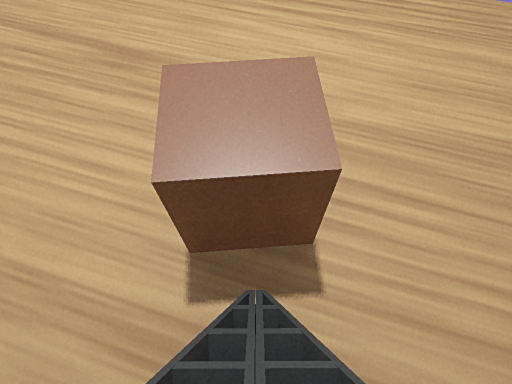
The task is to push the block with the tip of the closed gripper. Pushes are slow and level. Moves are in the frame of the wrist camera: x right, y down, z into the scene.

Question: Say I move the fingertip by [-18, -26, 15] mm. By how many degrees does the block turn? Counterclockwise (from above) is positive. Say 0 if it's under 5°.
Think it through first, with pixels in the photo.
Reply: The push goes from [256, 306] to [209, 224].
In the photo, it goes mostly up.
The center of mass is at [245, 164]. Projected to the push's height, it's at [247, 189].
The push's line passes left of the center of mass.
Pushing up, left of the center of mass, turns it clockwise.
Answer: -19

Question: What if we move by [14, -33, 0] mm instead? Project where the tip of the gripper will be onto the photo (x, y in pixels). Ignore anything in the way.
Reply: [298, 210]
